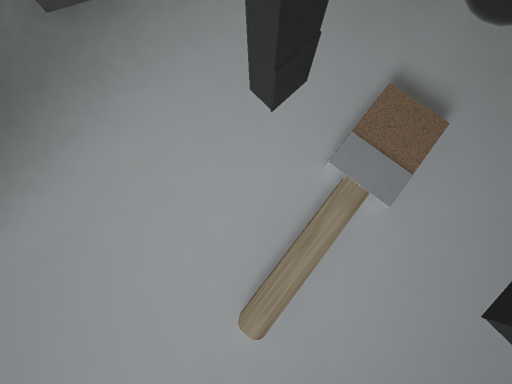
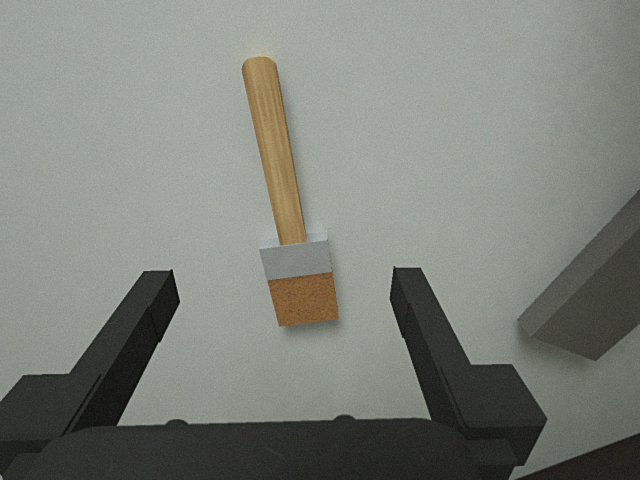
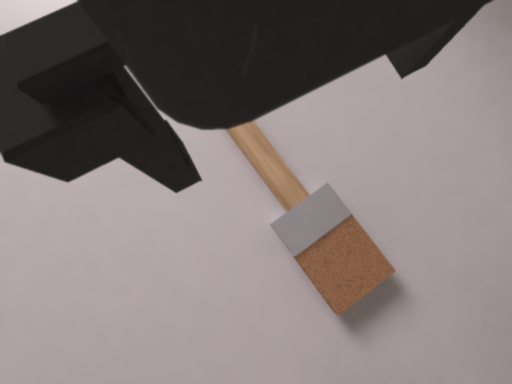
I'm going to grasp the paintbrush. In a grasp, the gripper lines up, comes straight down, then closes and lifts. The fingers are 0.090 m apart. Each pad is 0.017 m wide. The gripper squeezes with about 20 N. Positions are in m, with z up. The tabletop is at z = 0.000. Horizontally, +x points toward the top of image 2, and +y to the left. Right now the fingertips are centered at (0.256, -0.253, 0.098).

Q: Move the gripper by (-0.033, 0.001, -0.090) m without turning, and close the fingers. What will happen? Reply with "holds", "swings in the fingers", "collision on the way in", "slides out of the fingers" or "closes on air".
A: holds

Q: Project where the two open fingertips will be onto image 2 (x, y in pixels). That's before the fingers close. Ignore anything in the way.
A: (226, 246) and (356, 245)
